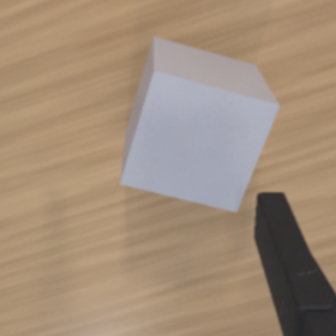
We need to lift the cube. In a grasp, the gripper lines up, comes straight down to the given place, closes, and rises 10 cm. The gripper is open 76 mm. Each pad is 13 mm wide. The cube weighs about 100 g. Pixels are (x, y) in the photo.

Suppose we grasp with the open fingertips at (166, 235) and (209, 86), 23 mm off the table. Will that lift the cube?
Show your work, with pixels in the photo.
Way in: a finger hits the cube at (234, 111).
Answer: No.
